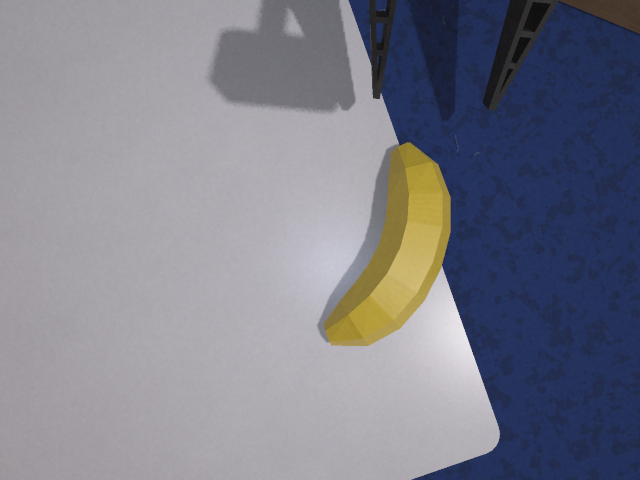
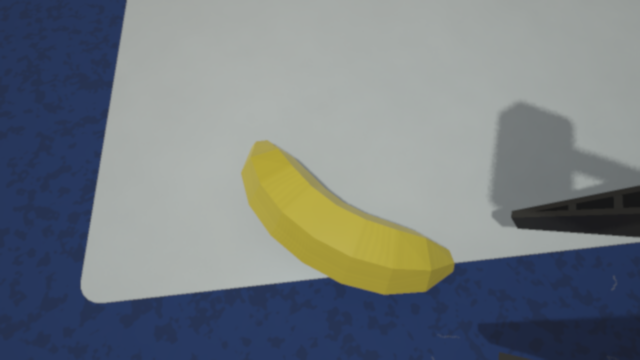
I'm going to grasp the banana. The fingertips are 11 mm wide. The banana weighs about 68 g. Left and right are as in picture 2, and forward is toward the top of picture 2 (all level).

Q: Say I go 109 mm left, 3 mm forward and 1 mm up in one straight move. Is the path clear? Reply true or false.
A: false
